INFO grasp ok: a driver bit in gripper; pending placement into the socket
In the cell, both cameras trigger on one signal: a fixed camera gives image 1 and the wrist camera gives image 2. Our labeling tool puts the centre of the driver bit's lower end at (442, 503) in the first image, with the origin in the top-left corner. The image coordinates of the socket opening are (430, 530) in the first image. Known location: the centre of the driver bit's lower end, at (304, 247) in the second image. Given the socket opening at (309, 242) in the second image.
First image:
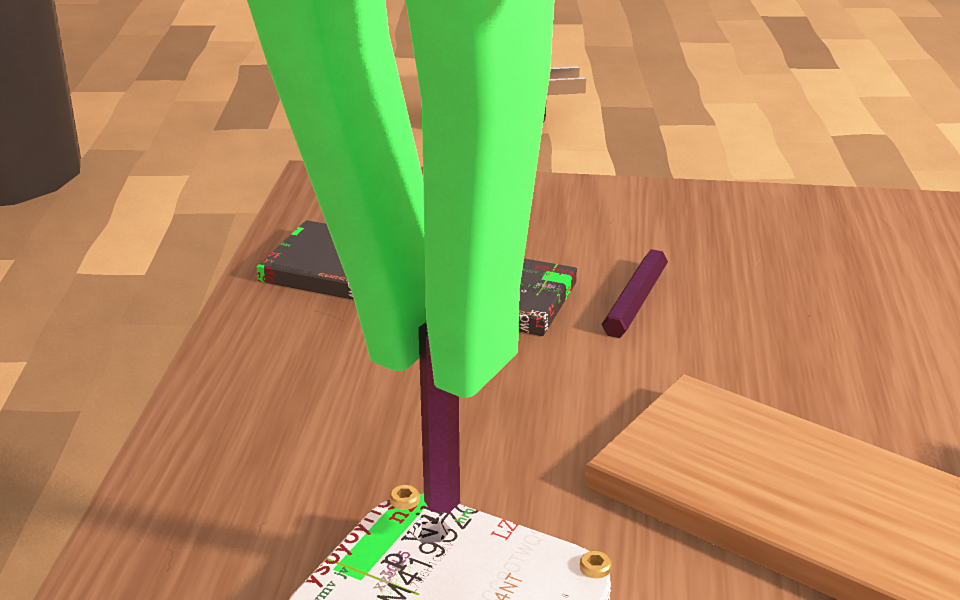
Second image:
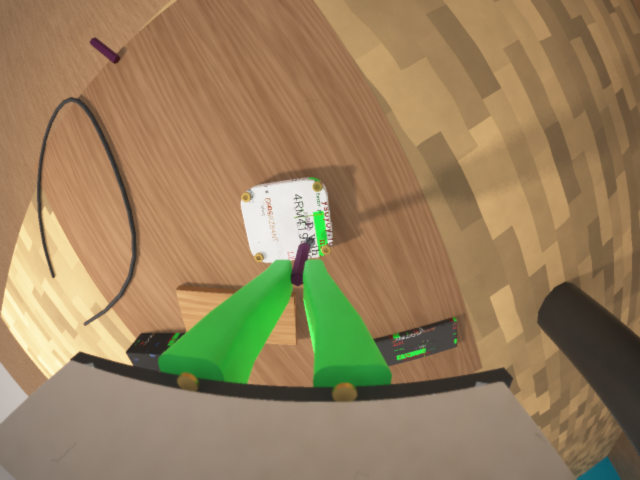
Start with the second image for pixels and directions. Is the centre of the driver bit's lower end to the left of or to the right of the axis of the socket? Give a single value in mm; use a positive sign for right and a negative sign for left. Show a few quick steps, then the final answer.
Leading end at (304, 247), socket at (309, 242)
Gap along the axis ≈ 9.0 mm
Pushed straight in, it lands at (305, 242)
Its miss has a component of 4.6 px left
Scale that way ≈ 1.46 px/mm
Offset = 4.6 / 1.46 = 3.2 mm
=> -3.2

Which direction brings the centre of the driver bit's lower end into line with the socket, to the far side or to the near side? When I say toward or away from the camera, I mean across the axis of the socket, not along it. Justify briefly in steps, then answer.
The second image: leading end at (304, 247), socket at (309, 242)
The first image: leading end at (442, 503), socket at (430, 530)
Let g be the gap along the axis, d the offset away from the second image's camera, and s the offset to the right in the second image
s ≈ -3.2 mm
In the second image it looks 3.9 mm out along the axis: 0.35 g + 0.94 d + 0.02 s = 3.9
In the first image it looks 5.6 mm out along the axis: 0.76 g + 0.42 d + 0.5 s = 5.6
Solving: g = 9.0 mm, d = 0.9 mm
=> Near side

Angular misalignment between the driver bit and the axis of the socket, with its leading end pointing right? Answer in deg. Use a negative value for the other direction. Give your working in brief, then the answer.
Leading end at (304, 247)
30 mm back along its center line: (300, 266)
If it were straight, that would be at (299, 266)
The difference has a component of 0.2 px right
At about 1.79 px/mm, that's 0.2 / 1.79 = 0.1 mm
Its tail end leans asin(0.1 / 30) = 0° that way
=> 0

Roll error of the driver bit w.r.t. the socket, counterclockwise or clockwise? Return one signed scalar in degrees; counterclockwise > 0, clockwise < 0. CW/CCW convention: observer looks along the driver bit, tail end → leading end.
-8
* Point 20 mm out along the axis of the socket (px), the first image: (428, 459)
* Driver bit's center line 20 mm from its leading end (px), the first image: (440, 430)
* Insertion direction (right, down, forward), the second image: [0.02, -0.34, 0.94]
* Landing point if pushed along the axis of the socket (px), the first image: (442, 535)

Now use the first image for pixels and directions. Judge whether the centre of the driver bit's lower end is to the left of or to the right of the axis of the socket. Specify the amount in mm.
2.7 mm right

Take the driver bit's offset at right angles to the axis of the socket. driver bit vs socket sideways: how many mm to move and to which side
2.7 mm, left
